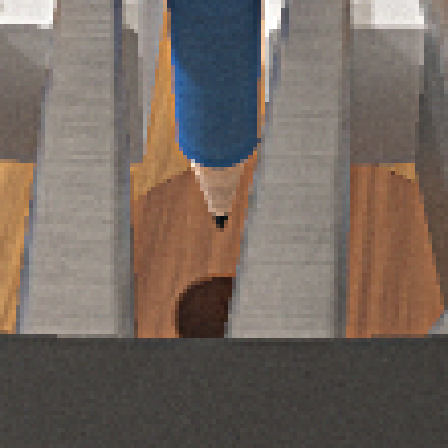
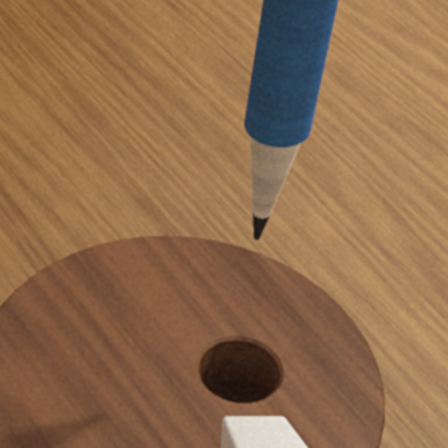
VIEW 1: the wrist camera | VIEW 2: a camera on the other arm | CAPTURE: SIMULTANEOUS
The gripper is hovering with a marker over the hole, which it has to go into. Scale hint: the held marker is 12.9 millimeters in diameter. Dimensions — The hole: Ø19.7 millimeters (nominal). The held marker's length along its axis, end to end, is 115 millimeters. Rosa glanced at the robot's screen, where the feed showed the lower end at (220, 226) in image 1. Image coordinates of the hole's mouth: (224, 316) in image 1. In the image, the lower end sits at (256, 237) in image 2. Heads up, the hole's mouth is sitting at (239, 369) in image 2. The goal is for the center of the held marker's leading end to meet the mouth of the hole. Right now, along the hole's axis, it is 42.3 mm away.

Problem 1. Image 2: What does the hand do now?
It's lined up and straight, so slide it straight in.
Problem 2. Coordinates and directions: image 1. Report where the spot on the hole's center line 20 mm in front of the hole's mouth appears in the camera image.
(222, 272)
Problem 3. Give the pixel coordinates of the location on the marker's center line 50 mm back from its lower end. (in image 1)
(215, 59)
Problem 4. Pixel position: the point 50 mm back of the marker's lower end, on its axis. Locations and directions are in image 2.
(293, 37)
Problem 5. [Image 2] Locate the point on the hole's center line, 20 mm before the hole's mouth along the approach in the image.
(250, 314)
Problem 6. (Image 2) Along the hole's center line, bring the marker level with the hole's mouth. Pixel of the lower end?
(233, 362)
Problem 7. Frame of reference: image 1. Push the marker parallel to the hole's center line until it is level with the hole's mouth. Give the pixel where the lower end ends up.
(223, 326)
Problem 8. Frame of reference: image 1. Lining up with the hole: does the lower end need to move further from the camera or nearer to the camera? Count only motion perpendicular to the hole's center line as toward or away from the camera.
Further
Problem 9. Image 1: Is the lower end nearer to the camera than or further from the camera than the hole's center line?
Nearer
